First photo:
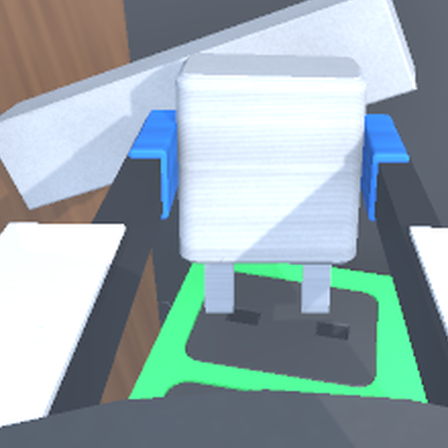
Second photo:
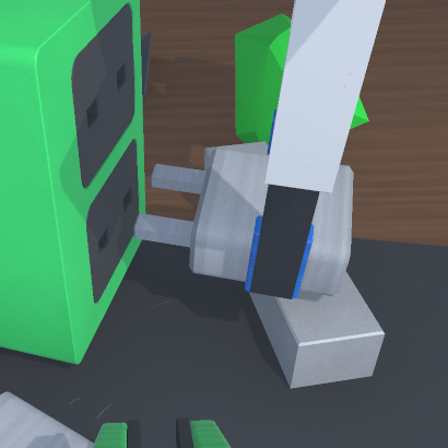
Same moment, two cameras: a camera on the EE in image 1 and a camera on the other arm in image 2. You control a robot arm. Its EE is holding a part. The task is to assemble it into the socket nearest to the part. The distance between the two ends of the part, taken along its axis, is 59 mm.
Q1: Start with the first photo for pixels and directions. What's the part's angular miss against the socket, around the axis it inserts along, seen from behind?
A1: 9 degrees counterclockwise
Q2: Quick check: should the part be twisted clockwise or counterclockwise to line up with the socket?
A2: clockwise
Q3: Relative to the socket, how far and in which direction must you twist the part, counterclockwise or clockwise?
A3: Twist it 9° clockwise.
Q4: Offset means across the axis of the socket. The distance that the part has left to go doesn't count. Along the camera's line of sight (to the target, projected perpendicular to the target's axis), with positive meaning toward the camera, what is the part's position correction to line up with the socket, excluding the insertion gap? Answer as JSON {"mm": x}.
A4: {"mm": -5.3}
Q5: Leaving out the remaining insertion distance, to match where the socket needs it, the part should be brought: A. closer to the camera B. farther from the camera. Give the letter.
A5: B
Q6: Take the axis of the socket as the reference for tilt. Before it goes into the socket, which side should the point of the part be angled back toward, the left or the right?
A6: It should be angled back toward the left.
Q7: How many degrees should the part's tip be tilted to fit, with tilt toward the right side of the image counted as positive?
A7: -4°
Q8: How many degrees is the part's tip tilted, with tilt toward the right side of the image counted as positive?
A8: 4°
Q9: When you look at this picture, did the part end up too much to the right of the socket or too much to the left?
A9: left
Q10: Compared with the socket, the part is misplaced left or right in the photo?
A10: Left
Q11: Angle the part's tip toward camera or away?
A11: away
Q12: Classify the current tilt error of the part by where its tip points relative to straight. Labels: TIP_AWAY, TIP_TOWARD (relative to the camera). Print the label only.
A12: TIP_TOWARD
